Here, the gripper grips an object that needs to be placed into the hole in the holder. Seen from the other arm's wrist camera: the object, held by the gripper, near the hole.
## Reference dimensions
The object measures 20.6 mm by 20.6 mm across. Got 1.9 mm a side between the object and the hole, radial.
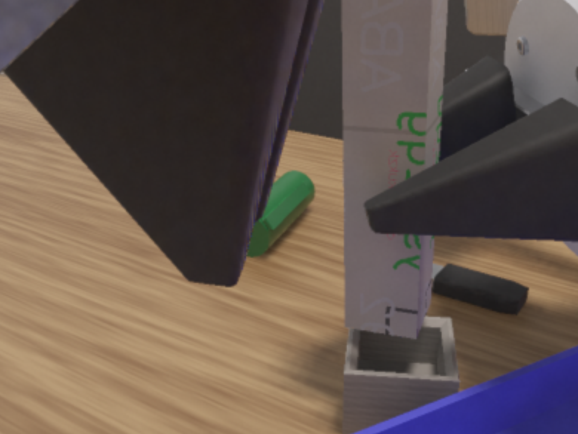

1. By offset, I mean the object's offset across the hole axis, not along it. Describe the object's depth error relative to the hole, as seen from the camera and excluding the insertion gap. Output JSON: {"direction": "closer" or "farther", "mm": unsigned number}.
{"direction": "farther", "mm": 5}
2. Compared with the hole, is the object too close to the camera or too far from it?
Too far
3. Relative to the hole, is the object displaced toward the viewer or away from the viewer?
Away from the viewer
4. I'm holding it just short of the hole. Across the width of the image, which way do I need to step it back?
To the right.
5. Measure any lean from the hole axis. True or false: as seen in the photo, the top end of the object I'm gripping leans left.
True
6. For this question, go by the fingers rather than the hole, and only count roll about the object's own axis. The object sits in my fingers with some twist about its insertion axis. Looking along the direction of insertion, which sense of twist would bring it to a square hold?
Counterclockwise
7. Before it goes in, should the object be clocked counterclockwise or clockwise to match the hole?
counterclockwise
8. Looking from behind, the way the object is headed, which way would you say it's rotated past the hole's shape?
Clockwise.
